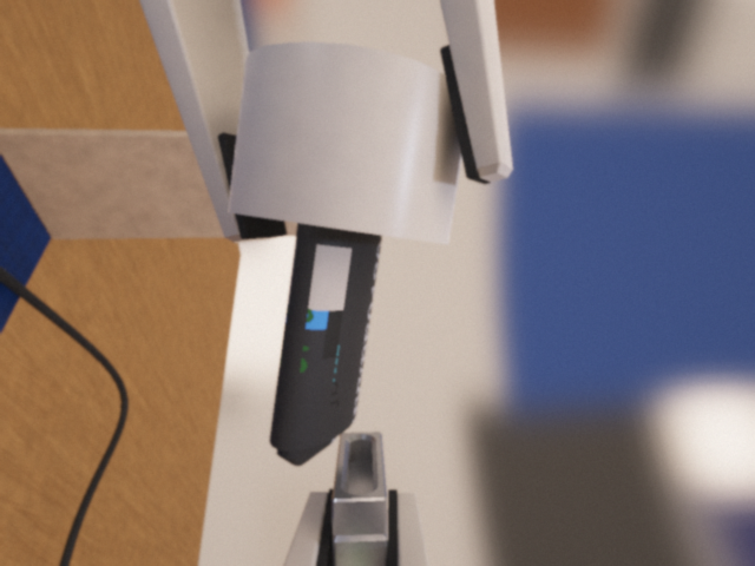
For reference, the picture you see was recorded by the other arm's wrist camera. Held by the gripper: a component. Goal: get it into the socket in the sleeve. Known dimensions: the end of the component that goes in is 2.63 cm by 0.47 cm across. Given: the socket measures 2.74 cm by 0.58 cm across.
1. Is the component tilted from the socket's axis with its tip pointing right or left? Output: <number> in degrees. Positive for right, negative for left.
-9

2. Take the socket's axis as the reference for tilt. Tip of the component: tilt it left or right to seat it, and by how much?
Right by 9°

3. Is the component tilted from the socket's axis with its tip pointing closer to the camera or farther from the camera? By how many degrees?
Farther, 1°

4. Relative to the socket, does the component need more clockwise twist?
No.

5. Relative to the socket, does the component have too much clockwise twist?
Yes.

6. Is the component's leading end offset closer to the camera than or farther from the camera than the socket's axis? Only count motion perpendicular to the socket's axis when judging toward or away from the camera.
Closer

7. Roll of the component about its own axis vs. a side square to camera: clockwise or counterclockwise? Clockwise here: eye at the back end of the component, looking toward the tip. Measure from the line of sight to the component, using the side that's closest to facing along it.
Clockwise

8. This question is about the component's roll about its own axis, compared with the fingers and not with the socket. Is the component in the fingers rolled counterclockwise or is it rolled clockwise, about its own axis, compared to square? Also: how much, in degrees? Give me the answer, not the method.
Counterclockwise, 1°

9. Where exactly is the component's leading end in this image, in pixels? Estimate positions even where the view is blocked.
(313, 451)

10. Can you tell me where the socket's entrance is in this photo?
(360, 460)

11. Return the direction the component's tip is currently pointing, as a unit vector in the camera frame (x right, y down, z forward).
[-0.14, 0.99, 0.09]

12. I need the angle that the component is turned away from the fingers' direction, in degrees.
21°

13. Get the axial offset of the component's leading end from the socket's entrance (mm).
3.7 mm

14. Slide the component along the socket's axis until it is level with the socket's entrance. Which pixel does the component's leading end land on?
(313, 467)
